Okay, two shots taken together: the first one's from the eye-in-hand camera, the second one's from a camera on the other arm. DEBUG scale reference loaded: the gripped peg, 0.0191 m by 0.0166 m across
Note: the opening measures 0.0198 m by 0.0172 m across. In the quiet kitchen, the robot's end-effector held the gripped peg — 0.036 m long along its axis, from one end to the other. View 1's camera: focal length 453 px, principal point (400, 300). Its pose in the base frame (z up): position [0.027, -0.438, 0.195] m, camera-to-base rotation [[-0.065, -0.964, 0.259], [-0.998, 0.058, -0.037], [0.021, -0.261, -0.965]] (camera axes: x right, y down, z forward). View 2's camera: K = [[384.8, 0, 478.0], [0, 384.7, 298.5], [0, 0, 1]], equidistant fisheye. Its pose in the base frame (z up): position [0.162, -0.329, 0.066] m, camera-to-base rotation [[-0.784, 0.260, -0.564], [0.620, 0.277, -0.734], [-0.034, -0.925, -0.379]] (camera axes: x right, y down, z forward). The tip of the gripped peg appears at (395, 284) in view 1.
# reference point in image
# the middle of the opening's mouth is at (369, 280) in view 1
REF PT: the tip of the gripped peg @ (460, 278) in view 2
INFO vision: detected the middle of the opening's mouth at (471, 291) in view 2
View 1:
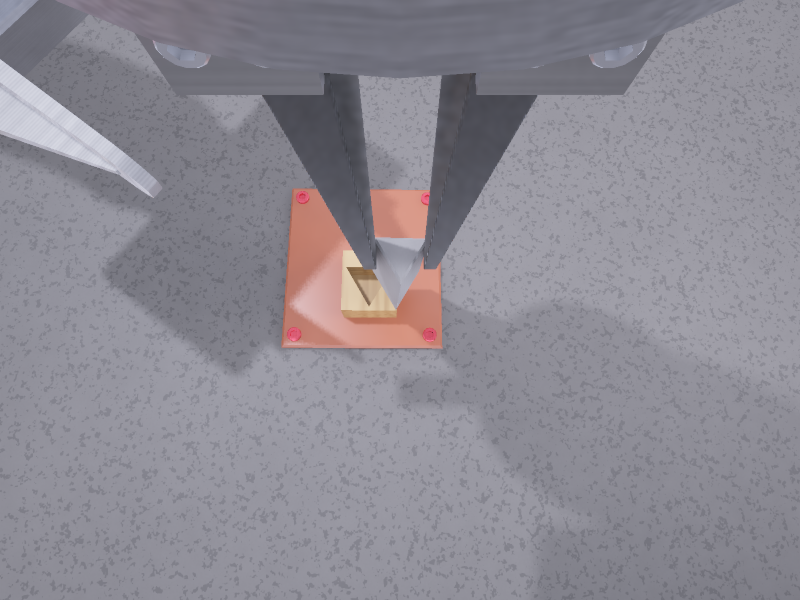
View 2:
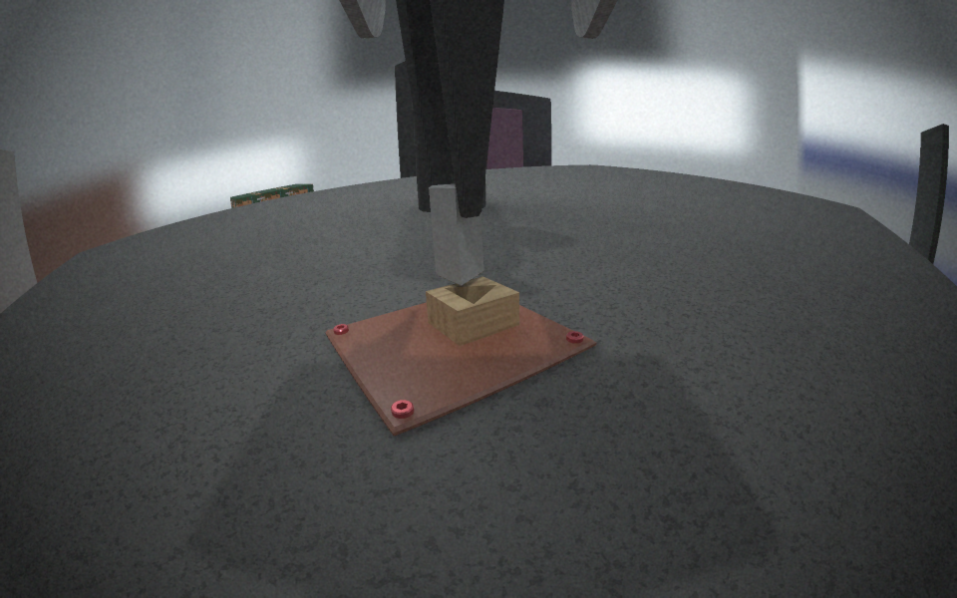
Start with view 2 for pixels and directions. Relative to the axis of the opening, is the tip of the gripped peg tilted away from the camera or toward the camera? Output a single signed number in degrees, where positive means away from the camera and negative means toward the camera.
-2
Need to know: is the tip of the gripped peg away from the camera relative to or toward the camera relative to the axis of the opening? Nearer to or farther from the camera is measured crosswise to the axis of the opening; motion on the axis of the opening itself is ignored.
away
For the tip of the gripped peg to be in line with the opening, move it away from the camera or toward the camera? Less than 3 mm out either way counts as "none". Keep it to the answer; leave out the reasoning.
toward
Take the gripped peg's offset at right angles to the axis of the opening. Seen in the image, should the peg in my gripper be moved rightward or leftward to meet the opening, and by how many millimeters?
Rightward, 3.8 mm
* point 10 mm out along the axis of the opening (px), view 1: (368, 272)
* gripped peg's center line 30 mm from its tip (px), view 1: (400, 258)
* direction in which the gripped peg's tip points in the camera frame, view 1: [-0.06, 0.26, 0.96]
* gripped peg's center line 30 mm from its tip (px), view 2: (455, 200)
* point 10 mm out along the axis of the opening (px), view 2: (470, 265)
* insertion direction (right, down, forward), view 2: [0.03, 0.92, 0.38]
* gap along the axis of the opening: 1.7 mm
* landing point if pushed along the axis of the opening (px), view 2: (460, 282)
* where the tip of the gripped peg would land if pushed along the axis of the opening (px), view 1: (395, 285)
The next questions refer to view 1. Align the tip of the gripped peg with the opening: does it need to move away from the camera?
yes
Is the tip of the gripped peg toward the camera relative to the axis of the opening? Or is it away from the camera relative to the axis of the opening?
toward
